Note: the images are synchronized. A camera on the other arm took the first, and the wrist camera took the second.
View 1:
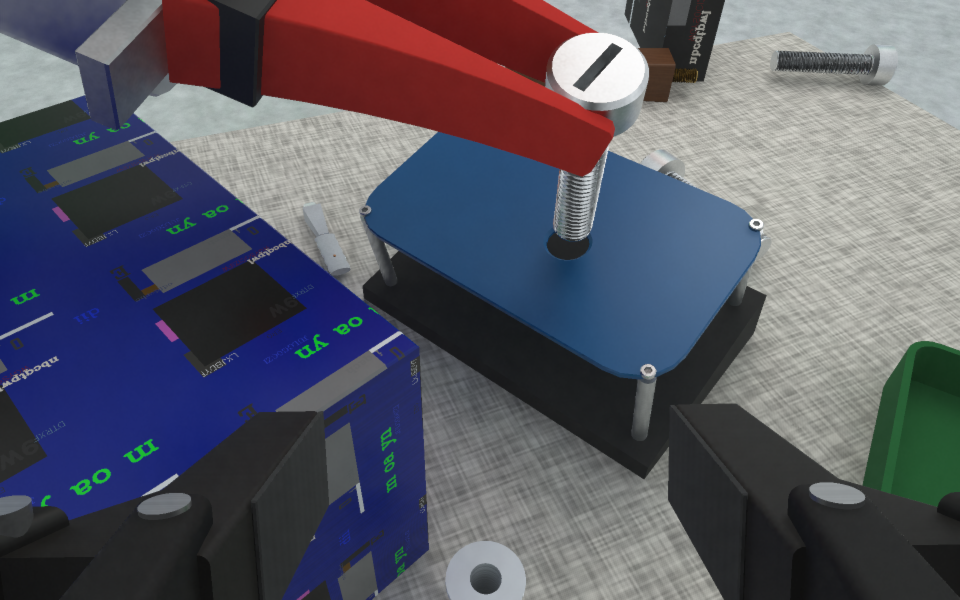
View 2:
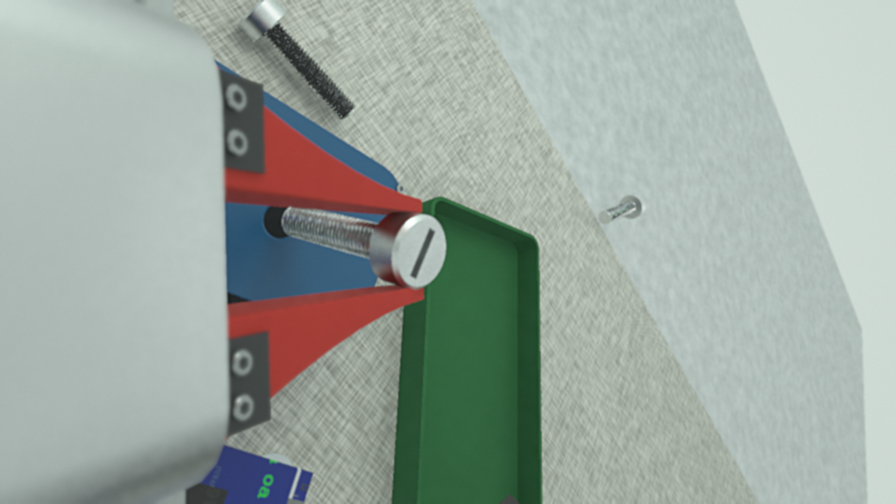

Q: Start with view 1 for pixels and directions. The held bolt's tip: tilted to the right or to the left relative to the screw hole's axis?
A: Left

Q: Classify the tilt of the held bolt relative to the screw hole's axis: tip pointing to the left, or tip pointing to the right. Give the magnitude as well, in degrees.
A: 6° left

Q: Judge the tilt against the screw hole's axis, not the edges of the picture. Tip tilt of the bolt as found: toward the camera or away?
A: As found, the tip is tilted 10° away from the camera.

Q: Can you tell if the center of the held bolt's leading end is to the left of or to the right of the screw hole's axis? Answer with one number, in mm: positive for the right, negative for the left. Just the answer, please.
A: 2

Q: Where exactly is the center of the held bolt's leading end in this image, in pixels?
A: [572, 226]

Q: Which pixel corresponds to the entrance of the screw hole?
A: [567, 241]

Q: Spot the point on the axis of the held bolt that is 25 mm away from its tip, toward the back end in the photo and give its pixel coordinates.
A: [580, 178]

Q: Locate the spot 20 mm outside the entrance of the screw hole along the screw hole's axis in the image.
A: [566, 197]

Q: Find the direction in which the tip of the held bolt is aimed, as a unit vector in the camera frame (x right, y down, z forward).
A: [0.03, 0.43, 0.90]

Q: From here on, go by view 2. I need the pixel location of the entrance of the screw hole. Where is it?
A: [281, 221]

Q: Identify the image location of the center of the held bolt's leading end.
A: [294, 220]

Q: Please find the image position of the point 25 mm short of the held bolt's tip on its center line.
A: [335, 231]

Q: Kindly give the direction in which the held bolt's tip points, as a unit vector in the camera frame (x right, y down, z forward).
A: [-0.74, -0.18, 0.65]

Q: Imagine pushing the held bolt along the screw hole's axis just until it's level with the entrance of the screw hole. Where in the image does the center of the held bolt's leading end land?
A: [285, 221]

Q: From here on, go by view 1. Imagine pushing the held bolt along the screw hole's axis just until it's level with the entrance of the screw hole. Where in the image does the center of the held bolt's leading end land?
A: [572, 242]

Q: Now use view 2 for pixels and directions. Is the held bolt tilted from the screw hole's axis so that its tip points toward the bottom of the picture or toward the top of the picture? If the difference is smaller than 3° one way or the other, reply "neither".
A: Up

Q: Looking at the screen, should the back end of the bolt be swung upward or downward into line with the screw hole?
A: upward

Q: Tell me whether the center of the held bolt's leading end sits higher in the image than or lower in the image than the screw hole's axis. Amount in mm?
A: 0 mm
